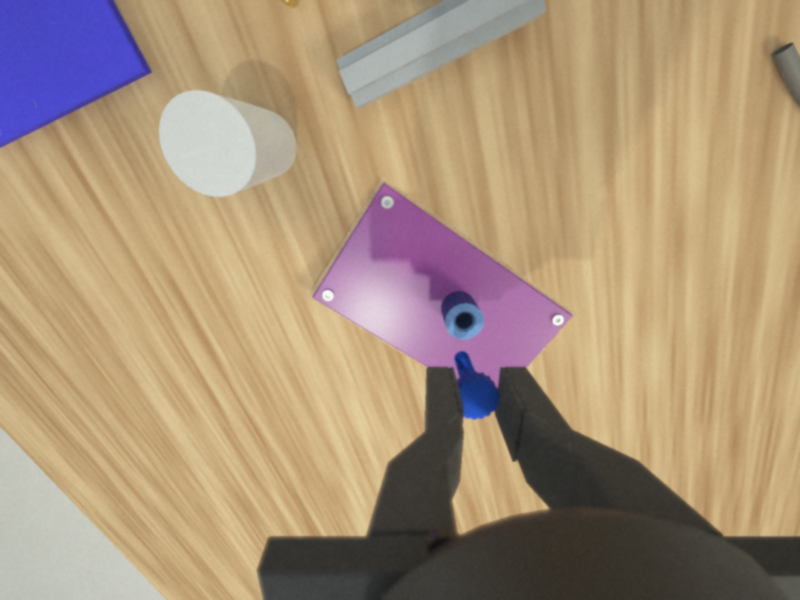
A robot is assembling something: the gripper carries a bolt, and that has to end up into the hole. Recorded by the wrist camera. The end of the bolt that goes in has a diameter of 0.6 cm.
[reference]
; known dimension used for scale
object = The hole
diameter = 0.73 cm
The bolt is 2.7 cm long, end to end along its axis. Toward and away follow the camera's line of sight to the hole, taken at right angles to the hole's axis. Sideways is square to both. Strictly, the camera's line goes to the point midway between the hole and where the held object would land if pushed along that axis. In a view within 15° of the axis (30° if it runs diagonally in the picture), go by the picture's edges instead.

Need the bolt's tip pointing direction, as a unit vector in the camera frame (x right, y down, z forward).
[0.00, -0.33, 0.95]
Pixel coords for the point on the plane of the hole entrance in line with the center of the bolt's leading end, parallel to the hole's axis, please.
(456, 343)
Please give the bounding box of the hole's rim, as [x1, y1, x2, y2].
[455, 313, 473, 330]
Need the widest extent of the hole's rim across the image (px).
18
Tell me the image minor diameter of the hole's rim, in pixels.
16
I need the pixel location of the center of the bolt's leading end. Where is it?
(461, 357)
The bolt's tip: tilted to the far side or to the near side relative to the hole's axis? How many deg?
0 degrees
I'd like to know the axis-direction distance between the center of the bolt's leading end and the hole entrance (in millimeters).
12.3
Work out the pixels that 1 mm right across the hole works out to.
2.5
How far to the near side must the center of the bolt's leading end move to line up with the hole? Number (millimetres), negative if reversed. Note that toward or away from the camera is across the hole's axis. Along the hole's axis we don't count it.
+7.7
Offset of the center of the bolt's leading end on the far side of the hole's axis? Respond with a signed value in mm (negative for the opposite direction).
+7.7
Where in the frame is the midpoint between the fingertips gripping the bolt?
(474, 390)
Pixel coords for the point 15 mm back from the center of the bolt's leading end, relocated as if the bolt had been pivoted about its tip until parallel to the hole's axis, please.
(469, 379)
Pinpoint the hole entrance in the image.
(464, 321)
